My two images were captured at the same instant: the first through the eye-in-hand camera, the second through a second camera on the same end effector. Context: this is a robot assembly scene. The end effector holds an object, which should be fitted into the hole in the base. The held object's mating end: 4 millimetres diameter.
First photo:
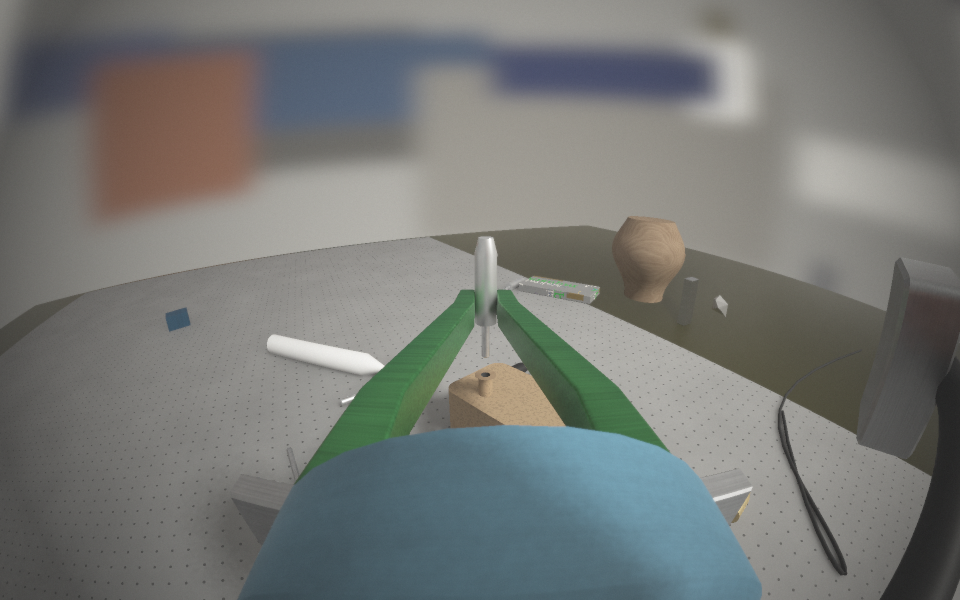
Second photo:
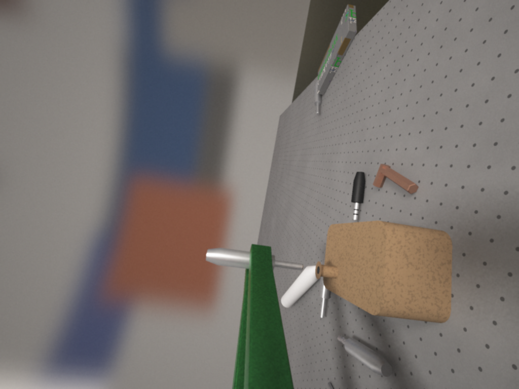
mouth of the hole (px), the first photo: (485, 374)
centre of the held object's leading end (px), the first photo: (485, 356)
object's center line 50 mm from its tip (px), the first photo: (485, 253)
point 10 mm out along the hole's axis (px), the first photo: (485, 356)
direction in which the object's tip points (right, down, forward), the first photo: [0.00, 0.94, 0.33]
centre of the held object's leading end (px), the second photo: (302, 267)
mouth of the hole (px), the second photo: (318, 270)
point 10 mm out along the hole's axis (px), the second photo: (302, 267)
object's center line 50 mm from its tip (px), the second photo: (219, 256)
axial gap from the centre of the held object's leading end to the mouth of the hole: 9.8 mm
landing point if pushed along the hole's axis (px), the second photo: (318, 269)
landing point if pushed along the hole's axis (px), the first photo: (485, 374)
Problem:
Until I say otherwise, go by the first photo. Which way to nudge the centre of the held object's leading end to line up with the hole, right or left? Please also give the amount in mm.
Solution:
0.0 mm
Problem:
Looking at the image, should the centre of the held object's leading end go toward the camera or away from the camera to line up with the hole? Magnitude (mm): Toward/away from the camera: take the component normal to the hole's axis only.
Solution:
toward, 0.6 mm
